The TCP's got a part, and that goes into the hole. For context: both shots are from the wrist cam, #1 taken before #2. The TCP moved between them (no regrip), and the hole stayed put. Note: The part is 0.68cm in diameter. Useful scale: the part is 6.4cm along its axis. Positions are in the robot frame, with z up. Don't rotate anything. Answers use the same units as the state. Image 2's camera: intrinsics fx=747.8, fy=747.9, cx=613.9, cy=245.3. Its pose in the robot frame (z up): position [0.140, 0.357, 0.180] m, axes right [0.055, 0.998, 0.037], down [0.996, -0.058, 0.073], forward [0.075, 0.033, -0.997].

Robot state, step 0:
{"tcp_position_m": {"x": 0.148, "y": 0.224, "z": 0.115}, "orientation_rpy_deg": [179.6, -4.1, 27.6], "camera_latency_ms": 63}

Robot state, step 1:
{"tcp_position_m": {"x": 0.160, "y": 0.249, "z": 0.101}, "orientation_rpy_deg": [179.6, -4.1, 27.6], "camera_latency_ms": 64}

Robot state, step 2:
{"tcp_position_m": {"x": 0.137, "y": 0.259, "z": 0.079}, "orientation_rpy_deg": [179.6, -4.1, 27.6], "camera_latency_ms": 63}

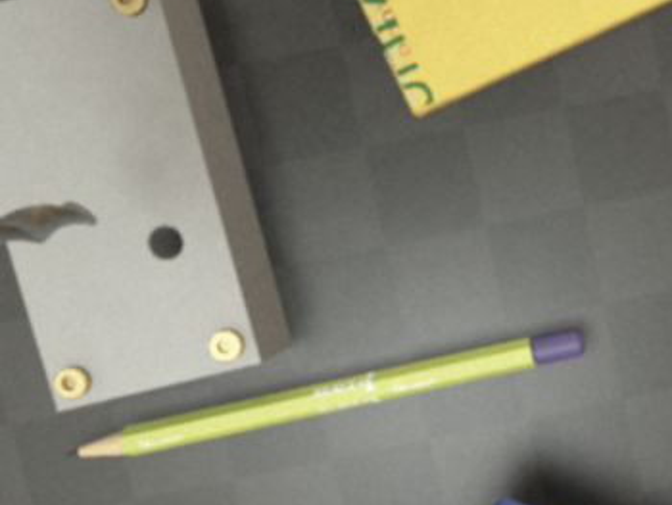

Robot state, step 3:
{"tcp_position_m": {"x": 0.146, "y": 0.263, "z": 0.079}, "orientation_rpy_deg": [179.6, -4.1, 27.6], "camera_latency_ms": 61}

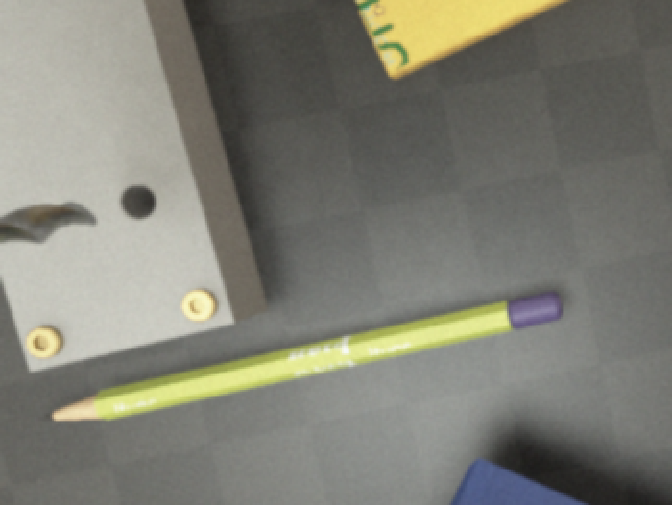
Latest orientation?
[179.6, -4.1, 27.6]
